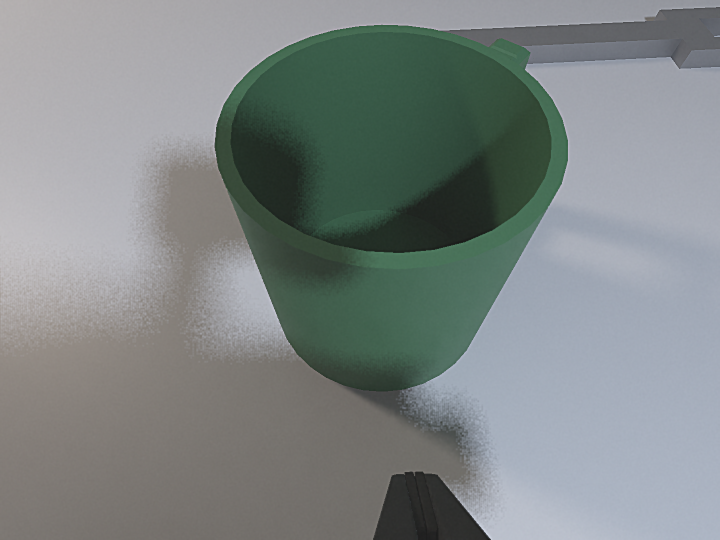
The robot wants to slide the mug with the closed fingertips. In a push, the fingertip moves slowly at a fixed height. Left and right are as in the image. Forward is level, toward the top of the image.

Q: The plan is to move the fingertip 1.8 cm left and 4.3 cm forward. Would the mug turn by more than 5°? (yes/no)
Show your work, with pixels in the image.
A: The push goes from (413, 486) to (337, 311).
In the image, it goes mostly up.
The center of mass is at (393, 227). Projected to the push's height, it's at (394, 216).
The push's line passes left of the center of mass.
Pushing up, left of the center of mass, turns it clockwise.
Answer: yes
